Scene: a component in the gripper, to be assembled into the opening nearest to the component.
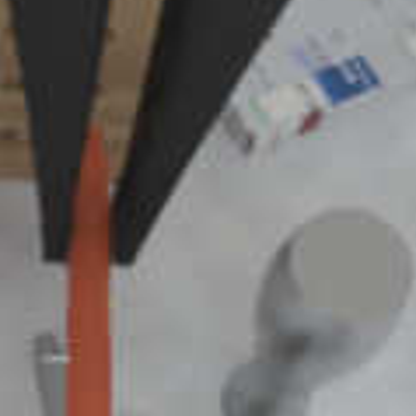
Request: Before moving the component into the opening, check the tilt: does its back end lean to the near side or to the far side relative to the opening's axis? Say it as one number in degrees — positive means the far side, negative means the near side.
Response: 0
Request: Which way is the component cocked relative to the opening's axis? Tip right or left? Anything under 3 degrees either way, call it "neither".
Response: neither
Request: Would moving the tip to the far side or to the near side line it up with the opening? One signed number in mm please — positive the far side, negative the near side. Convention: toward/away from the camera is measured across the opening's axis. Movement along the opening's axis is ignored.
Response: -3.7
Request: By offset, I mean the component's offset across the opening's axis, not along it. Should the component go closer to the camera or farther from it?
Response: Closer
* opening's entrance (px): (91, 90)
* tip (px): (89, 133)
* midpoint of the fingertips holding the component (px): (87, 240)
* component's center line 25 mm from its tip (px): (89, 232)
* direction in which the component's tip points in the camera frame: [0.02, -0.76, 0.65]
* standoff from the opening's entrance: 8.8 mm
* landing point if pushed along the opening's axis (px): (90, 100)
